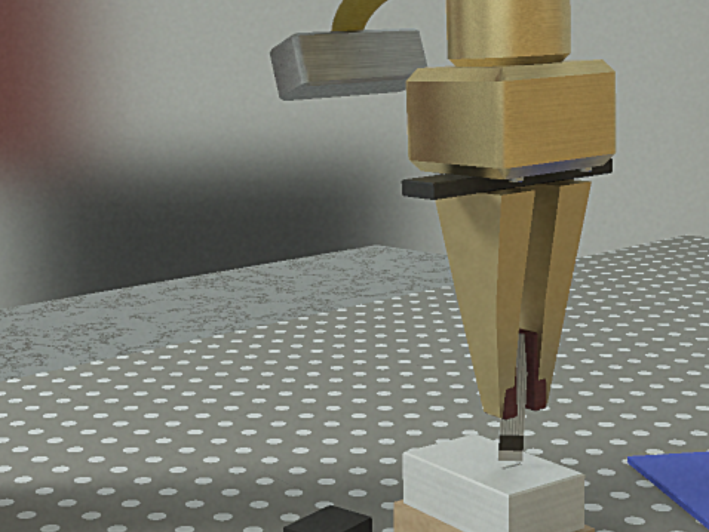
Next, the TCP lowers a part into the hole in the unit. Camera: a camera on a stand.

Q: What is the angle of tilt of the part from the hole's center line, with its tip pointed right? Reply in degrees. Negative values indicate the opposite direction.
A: -2.7
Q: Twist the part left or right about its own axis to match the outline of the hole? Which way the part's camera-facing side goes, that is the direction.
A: right
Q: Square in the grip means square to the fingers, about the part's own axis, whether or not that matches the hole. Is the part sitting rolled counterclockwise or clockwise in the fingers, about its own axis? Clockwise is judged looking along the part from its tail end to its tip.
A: clockwise
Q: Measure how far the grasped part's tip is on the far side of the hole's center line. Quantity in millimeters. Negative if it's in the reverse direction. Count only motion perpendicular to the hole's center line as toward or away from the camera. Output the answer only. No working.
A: -2
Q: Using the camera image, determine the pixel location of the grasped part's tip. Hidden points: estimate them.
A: (510, 460)
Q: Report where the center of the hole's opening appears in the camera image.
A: (512, 465)
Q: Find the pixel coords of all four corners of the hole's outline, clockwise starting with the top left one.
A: (501, 468), (520, 462), (523, 463), (503, 468)
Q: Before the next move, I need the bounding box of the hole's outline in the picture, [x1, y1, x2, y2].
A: [501, 462, 523, 468]
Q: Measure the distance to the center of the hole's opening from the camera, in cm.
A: 46.3 cm
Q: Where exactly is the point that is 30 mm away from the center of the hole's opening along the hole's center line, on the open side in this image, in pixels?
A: (512, 389)
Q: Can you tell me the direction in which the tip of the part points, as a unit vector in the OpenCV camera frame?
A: [-0.03, 1.00, 0.07]
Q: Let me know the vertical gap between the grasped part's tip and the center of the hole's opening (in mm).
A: 2 mm
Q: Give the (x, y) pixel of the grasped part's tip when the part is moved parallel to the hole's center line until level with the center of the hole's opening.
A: (510, 467)
